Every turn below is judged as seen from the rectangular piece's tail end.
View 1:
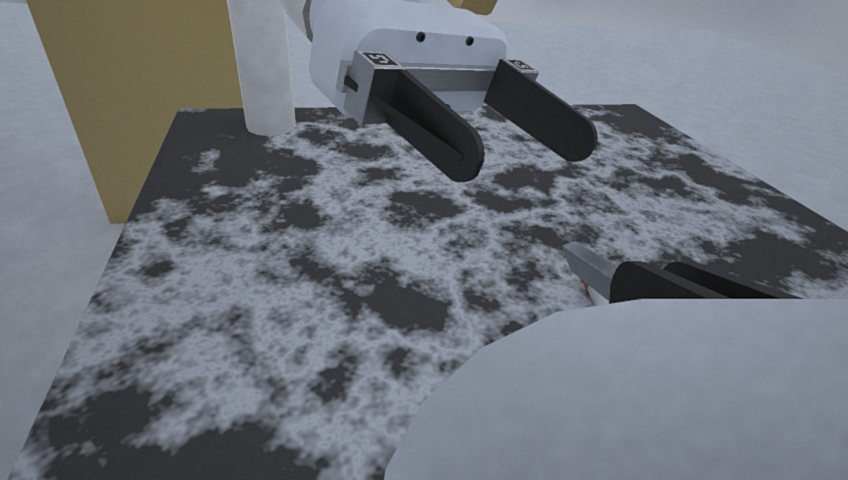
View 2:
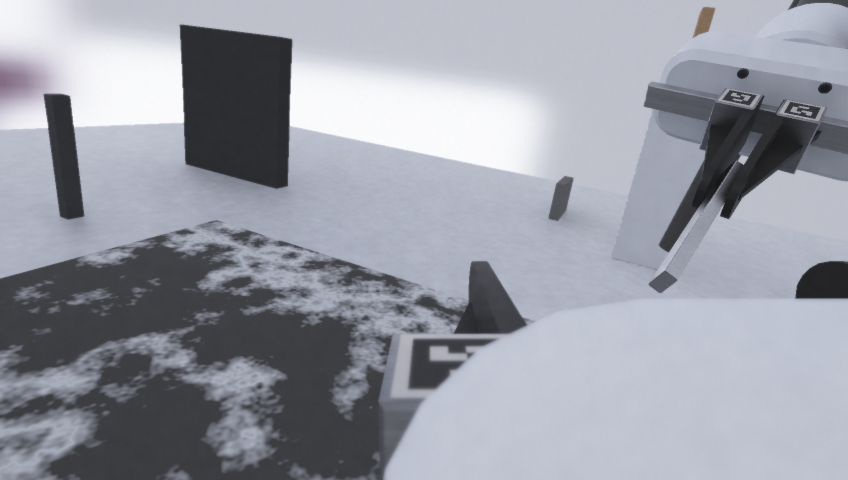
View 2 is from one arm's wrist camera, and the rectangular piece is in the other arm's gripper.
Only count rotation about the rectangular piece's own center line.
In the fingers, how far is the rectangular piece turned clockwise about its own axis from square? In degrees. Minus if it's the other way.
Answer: -21.4
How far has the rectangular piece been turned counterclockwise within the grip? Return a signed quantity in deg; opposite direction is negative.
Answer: 21.4
